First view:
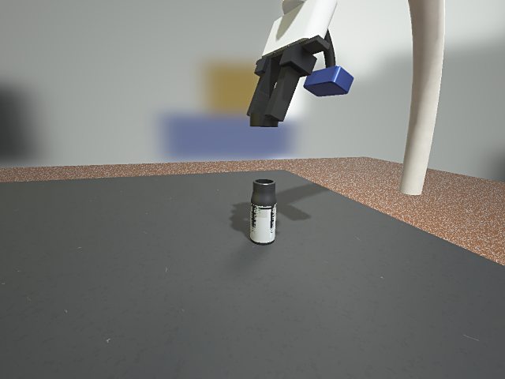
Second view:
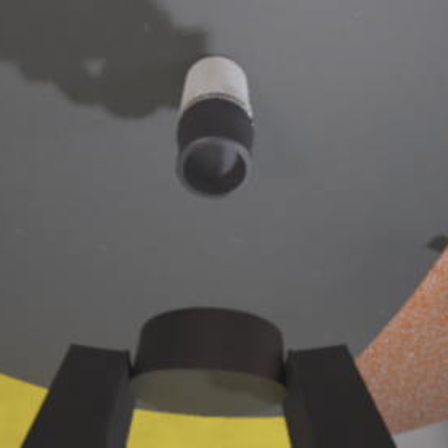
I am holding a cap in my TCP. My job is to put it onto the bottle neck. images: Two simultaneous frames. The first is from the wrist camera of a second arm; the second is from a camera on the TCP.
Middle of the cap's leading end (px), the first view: (263, 126)
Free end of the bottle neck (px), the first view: (264, 181)
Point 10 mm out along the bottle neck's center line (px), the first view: (264, 174)
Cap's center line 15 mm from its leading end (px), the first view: (264, 114)
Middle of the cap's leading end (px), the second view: (211, 342)
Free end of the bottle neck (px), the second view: (214, 170)
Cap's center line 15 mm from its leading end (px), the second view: (207, 391)
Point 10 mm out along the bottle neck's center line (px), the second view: (214, 186)
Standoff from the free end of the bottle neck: 74.8 mm
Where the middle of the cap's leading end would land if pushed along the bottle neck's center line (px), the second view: (214, 177)
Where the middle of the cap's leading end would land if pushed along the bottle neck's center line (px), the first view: (262, 181)
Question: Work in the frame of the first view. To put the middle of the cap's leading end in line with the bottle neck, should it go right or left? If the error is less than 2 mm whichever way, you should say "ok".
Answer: Right
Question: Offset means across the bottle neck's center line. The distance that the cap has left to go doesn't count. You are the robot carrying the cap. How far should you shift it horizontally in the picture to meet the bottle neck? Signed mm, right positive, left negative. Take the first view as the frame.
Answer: +2.9 mm
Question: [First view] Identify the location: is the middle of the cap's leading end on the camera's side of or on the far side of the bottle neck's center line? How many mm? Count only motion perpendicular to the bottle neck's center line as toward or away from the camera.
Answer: Camera's side, 1.6 mm
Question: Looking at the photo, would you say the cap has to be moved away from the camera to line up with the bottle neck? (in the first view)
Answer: Yes
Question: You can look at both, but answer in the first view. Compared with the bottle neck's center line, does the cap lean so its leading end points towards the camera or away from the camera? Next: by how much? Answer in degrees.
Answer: Towards, 2°
